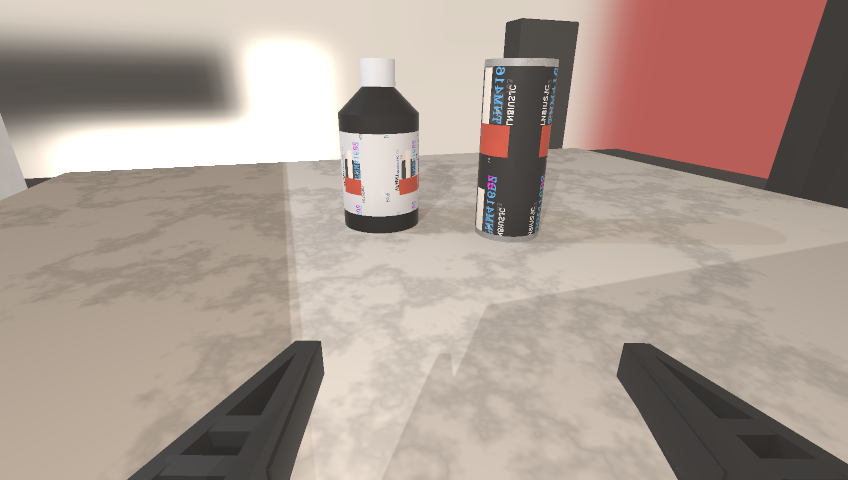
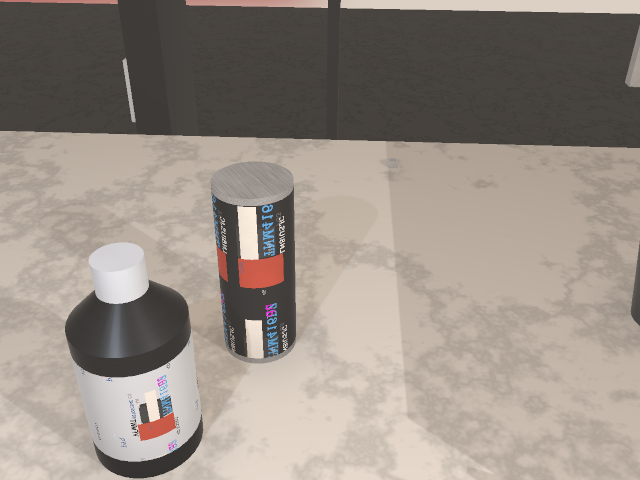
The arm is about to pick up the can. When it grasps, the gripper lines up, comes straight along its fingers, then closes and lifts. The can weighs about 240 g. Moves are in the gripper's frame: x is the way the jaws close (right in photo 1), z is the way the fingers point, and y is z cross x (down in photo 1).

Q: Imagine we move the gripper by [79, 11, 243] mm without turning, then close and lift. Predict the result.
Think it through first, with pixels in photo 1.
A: Open fingertips: [499, 168] and [575, 169]
Their height above the table: 56 mm
Way in: a finger hits the can at [502, 166].
Answer: A finger hits the can on the way in.

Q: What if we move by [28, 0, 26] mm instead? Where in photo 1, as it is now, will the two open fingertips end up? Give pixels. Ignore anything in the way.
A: [456, 294] and [682, 295]

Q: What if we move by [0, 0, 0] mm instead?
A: [321, 357] and [618, 359]

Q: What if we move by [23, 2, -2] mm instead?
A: [440, 372] and [739, 374]
